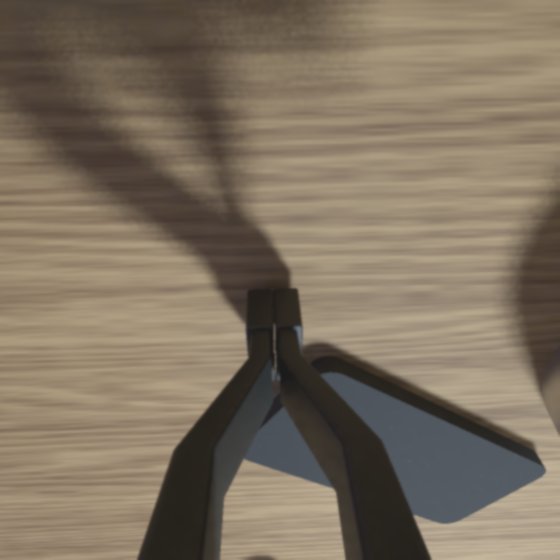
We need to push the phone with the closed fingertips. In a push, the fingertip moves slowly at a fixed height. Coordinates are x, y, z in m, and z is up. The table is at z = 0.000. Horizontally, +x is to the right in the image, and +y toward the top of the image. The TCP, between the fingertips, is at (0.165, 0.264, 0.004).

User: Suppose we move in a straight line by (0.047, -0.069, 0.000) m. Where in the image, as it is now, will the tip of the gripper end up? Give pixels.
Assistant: (375, 426)

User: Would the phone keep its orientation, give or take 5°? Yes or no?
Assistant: Yes
